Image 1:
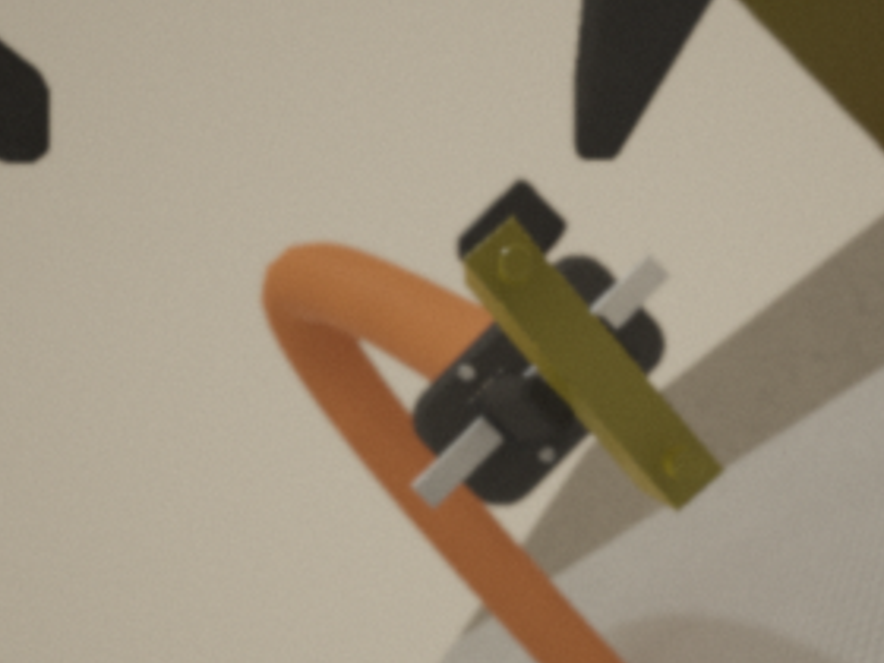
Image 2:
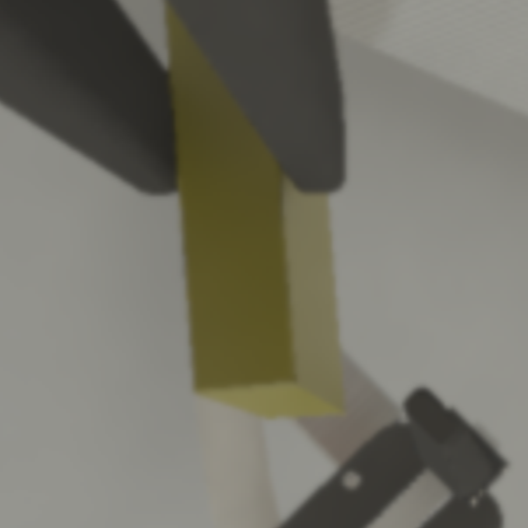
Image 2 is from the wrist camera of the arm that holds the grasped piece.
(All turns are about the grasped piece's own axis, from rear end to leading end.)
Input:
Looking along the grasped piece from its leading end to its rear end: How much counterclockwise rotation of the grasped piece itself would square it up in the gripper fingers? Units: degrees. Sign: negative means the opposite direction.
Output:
4
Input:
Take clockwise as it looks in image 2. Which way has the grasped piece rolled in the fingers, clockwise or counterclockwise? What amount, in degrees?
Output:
Counterclockwise, 4°
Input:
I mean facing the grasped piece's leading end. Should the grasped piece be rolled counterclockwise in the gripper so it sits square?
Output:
Yes
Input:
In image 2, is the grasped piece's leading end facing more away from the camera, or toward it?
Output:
Away
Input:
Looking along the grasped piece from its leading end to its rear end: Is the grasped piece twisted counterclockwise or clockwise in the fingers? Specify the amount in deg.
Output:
Clockwise, 4°
